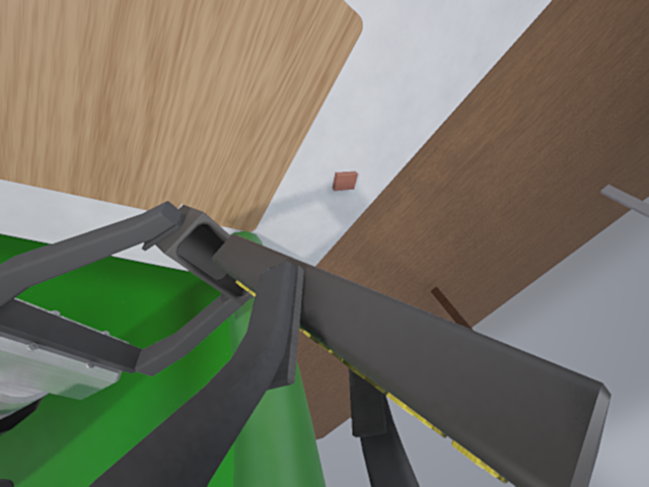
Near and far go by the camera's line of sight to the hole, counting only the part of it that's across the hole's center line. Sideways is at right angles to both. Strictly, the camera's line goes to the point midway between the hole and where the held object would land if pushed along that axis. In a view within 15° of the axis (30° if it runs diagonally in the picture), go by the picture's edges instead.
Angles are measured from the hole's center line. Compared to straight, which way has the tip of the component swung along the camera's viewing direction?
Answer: Away from the camera

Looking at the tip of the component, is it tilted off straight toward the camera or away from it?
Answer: Away

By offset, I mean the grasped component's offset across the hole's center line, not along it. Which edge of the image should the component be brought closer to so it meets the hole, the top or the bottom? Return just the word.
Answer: bottom

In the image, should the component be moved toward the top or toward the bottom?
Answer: Bottom
